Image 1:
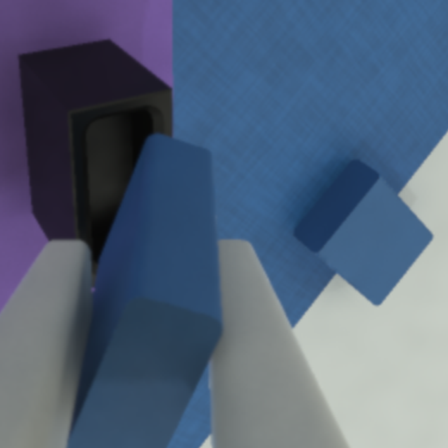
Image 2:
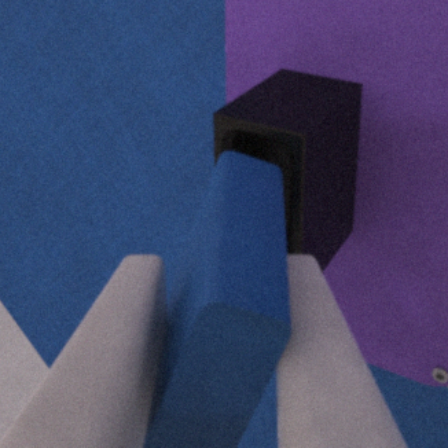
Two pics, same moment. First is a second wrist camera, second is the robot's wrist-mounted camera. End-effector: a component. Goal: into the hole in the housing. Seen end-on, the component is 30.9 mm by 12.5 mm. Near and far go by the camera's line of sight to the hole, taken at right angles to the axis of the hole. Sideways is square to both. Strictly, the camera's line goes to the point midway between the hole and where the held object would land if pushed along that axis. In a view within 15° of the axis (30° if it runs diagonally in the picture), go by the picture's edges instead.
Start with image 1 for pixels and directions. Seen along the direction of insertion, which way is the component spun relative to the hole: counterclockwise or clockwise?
It's spun clockwise.

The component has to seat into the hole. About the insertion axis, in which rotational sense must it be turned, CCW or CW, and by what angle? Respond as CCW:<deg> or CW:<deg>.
CCW:20

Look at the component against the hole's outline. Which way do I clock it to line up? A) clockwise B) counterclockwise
B

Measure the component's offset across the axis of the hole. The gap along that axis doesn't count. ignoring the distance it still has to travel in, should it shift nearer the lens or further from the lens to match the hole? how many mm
nearer the lens, 2 mm

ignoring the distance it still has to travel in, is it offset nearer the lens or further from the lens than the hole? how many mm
further from the lens, 2 mm

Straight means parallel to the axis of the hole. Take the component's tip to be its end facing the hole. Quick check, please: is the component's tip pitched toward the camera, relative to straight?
No

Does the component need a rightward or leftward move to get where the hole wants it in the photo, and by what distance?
Leftward, 2 mm

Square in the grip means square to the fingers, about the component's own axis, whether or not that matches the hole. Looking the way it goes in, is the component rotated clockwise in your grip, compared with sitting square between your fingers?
Yes

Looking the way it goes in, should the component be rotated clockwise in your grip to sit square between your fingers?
No

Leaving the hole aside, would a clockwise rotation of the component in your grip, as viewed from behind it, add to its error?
Yes

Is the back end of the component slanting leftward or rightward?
It slants leftward.

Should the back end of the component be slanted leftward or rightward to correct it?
It should be slanted rightward.
